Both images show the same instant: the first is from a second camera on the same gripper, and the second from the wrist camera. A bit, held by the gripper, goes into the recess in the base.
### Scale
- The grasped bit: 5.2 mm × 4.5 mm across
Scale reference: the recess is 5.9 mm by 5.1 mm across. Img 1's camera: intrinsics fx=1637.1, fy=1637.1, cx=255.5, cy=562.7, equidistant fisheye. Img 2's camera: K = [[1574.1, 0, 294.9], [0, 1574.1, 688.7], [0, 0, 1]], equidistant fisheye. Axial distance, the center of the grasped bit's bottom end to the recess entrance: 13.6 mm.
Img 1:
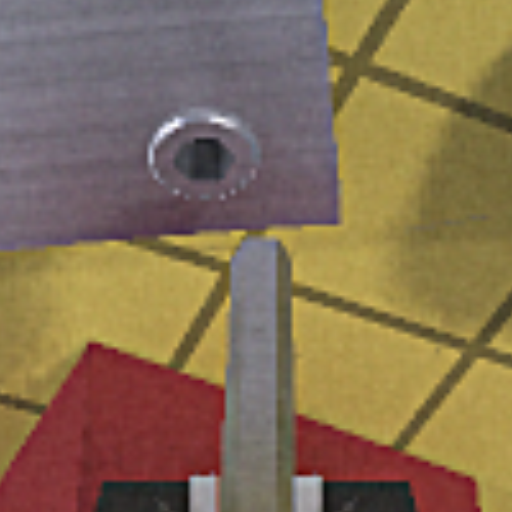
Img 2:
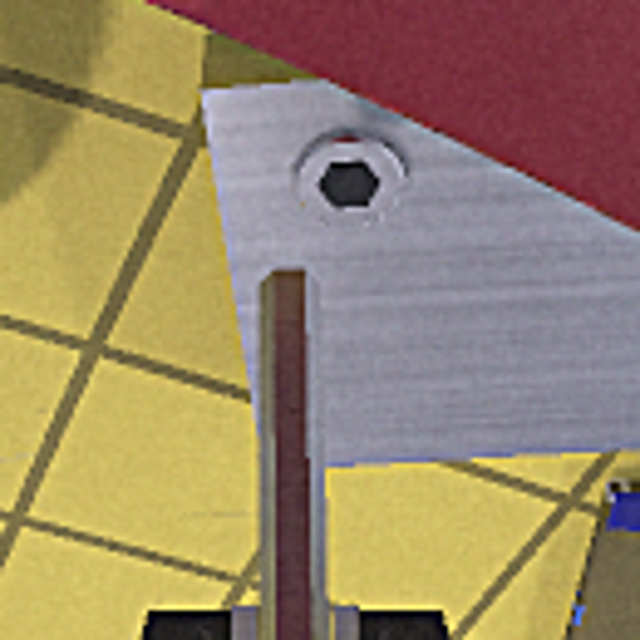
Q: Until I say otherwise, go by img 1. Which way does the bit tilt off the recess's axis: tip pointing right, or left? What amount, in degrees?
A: 1° right

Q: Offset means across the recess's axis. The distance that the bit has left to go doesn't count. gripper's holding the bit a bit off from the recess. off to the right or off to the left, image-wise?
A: to the right

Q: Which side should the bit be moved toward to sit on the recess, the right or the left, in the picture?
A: left

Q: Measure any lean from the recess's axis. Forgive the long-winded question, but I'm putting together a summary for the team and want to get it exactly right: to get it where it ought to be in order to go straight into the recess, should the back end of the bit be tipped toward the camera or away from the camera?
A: Away

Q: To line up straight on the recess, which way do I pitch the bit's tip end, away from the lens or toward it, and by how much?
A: Toward the lens, 12°

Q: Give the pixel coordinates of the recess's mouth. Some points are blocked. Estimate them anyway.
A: [203, 160]

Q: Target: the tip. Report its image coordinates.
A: [261, 257]

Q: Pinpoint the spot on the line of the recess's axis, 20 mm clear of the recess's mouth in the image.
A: [198, 314]

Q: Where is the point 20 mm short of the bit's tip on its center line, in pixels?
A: [259, 394]

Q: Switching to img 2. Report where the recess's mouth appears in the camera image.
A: [349, 184]

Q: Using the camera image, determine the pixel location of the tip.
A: [289, 282]

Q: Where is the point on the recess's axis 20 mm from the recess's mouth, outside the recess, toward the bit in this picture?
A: [355, 328]

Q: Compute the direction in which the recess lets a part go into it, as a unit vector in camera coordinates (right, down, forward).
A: [0.00, -0.81, 0.59]

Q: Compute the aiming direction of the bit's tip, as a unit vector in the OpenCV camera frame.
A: [-0.01, -0.91, 0.41]

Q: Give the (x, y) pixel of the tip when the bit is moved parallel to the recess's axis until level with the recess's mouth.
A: [289, 188]

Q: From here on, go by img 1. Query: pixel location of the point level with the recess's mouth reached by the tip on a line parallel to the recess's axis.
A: [261, 157]
